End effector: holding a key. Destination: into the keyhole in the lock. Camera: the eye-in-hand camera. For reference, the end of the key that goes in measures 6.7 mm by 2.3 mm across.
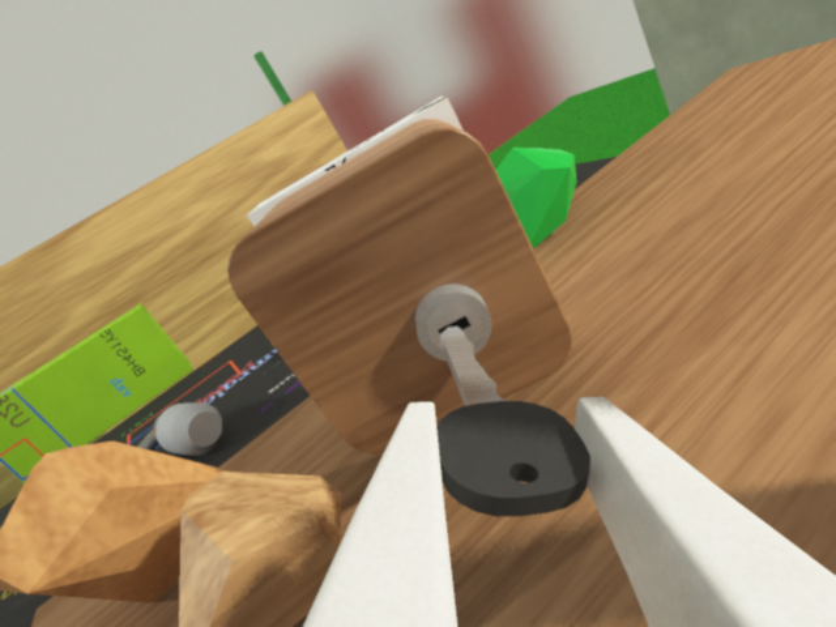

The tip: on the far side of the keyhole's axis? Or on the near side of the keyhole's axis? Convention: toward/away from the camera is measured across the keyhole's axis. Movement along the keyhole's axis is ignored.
Near side
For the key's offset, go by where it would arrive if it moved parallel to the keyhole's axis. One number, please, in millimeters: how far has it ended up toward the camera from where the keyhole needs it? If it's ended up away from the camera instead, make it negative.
+2.2 mm
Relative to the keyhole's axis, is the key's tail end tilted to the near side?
No
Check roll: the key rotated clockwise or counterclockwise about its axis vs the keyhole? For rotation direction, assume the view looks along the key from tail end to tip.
Clockwise
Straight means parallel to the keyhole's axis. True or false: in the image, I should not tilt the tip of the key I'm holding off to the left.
True
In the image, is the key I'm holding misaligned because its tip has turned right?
No
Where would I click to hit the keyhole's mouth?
(454, 327)
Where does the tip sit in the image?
(453, 331)
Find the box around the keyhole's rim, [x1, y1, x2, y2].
[437, 315, 471, 340]
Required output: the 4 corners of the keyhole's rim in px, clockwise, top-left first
(437, 330), (465, 315), (471, 325), (443, 340)
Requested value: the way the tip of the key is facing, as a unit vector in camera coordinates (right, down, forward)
[-0.14, -0.41, 0.90]
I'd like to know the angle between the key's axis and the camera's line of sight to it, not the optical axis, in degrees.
29
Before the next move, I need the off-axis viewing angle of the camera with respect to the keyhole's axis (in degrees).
25
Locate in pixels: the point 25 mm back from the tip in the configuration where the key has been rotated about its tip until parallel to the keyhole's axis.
(469, 391)
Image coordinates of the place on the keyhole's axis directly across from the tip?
(457, 339)
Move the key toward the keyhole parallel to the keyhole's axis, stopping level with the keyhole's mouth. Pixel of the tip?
(449, 320)
